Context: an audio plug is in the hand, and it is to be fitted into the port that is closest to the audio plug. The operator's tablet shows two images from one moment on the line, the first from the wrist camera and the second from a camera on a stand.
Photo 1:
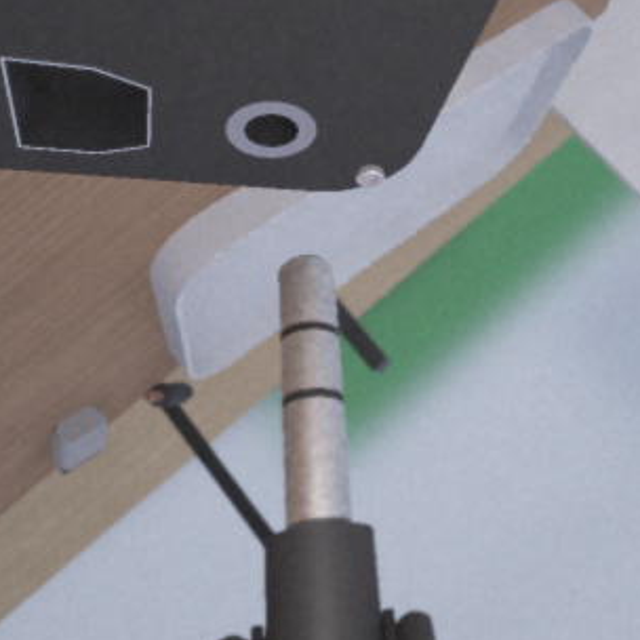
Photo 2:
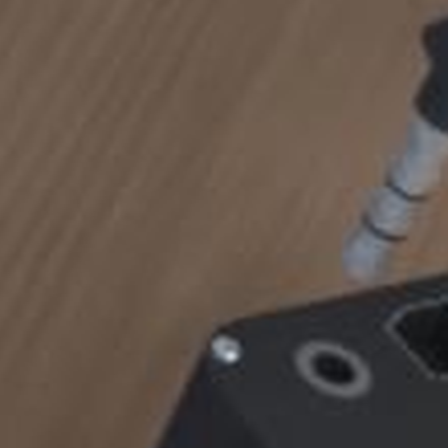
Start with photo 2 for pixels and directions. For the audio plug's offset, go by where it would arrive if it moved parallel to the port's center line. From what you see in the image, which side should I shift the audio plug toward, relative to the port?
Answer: The right
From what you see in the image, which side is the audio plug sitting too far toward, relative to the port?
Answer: The left
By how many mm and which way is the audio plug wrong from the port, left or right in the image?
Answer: 3 mm left
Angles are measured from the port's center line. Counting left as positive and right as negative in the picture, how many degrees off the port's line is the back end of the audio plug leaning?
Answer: -3°
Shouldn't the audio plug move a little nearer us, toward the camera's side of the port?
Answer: No
